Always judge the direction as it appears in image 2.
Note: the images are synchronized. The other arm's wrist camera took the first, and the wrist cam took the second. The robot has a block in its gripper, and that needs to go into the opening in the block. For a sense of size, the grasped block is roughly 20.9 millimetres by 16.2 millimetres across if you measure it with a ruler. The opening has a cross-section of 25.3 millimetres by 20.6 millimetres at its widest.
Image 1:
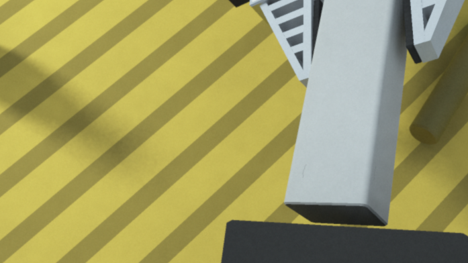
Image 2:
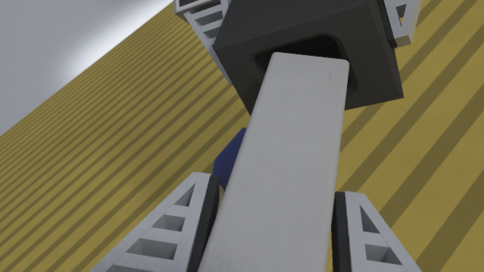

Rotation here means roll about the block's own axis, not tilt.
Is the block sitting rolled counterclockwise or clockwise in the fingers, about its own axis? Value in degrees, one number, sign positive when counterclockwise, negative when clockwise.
2.8
